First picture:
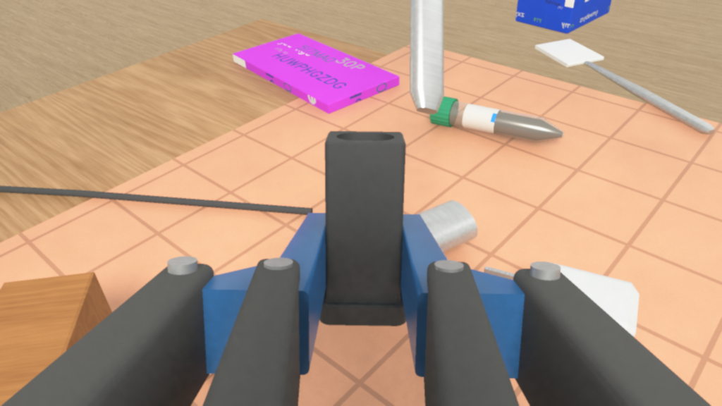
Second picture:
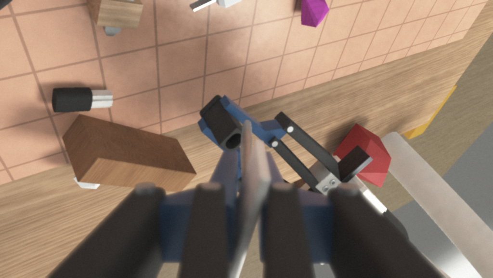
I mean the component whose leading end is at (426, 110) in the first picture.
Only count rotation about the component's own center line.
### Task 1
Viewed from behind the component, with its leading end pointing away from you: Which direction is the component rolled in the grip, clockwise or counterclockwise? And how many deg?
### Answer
17° clockwise

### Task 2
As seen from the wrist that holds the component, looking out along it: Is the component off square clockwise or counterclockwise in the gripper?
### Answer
Clockwise

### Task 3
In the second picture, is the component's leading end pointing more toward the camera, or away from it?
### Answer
Away

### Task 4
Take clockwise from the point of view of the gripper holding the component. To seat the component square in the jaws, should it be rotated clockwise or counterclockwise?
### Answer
Counterclockwise
